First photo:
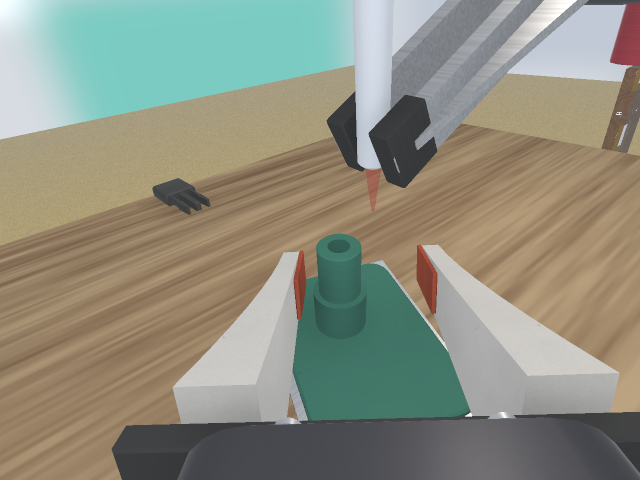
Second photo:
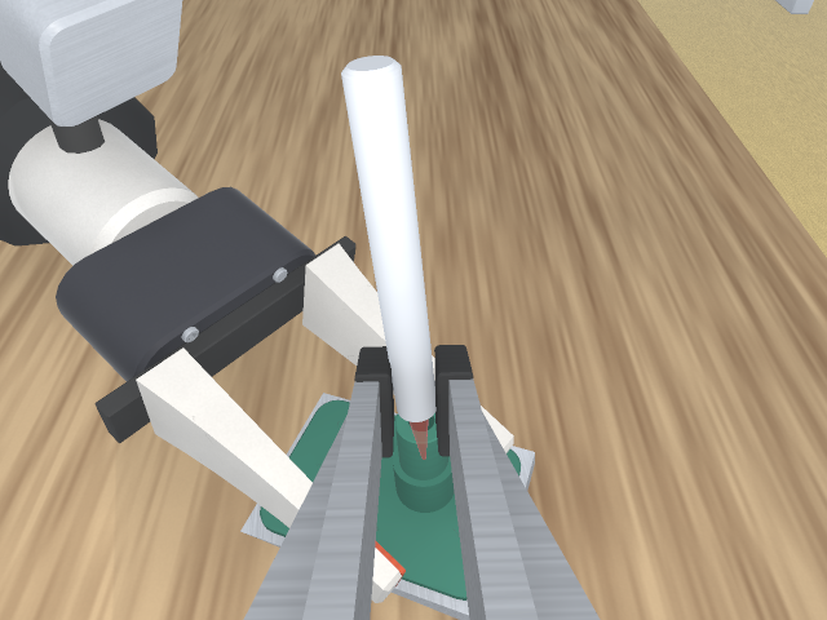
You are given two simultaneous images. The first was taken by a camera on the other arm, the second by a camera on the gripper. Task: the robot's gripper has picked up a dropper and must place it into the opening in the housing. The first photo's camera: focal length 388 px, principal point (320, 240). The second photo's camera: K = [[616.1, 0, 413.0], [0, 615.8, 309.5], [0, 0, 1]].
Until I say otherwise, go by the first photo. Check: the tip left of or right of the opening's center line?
Right

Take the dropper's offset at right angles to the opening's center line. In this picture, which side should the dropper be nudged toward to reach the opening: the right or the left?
It should be nudged toward the left.

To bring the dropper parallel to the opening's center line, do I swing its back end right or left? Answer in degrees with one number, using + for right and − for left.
2

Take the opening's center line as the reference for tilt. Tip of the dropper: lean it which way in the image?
Left

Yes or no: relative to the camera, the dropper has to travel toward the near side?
Yes

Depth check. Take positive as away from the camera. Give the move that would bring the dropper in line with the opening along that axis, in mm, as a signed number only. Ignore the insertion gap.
-11.3

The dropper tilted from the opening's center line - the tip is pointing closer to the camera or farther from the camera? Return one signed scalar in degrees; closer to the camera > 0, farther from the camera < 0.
-6

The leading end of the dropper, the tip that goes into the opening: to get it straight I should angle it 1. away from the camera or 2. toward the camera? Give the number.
2
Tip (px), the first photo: (372, 210)
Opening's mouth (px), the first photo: (338, 246)
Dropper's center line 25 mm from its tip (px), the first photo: (373, 140)
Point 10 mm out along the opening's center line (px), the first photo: (338, 219)
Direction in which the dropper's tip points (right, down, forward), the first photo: [0.09, 0.75, 0.66]
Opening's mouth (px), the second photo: (421, 420)
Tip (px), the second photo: (423, 458)
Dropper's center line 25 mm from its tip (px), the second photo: (414, 386)
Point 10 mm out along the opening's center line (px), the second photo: (420, 397)
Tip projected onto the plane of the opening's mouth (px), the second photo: (424, 471)
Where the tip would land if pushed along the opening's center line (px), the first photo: (372, 225)

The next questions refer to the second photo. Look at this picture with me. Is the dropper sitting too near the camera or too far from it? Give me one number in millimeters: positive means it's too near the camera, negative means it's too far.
+15.7 mm
